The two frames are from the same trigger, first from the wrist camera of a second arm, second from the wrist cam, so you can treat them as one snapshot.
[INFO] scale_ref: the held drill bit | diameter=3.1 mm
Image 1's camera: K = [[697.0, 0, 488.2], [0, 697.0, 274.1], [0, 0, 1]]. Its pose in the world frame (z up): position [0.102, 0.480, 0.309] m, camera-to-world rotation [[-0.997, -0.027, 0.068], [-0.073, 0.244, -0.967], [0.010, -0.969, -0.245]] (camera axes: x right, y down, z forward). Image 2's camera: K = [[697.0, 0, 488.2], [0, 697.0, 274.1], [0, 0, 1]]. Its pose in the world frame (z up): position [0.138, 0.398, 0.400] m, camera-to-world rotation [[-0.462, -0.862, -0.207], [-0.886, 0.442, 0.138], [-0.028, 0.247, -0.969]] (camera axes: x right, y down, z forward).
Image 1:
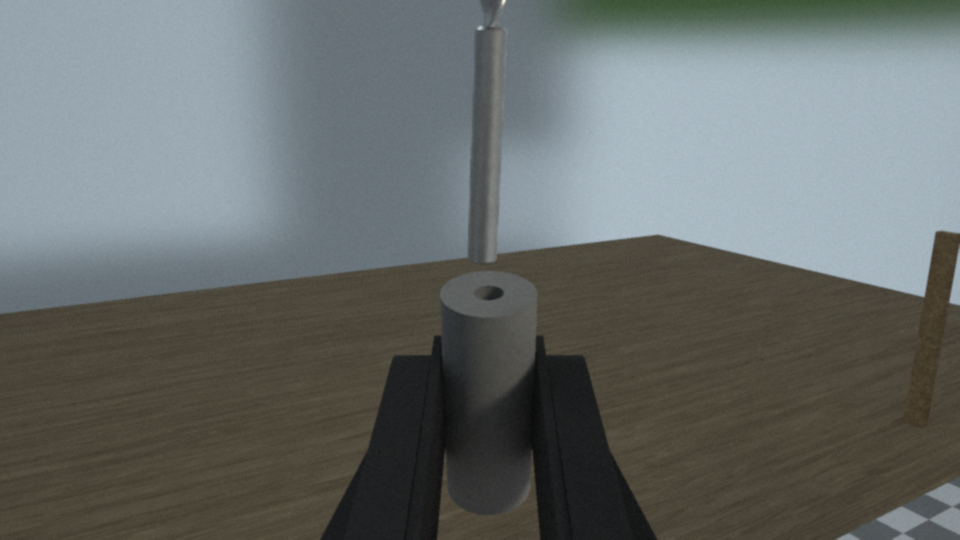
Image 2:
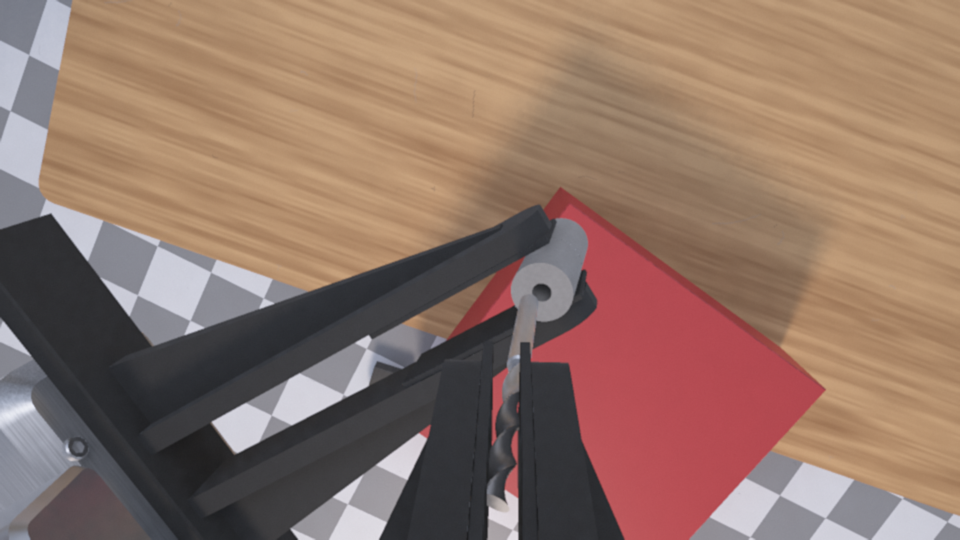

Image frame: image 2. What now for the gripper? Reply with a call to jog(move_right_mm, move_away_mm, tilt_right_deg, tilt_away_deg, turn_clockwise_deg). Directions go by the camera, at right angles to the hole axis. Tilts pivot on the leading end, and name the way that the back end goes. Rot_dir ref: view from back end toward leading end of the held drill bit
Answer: jog(1.3, -0.5, -5, 3, 0)
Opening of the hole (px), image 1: (488, 292)
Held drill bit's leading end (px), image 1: (481, 260)
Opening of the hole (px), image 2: (541, 292)
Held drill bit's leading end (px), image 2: (529, 302)
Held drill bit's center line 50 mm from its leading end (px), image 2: (496, 497)
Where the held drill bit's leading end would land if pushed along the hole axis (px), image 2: (533, 292)
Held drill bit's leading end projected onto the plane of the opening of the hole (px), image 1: (482, 298)

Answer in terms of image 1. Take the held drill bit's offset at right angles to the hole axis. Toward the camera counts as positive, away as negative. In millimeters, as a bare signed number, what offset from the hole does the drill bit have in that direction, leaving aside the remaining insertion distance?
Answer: 1.2
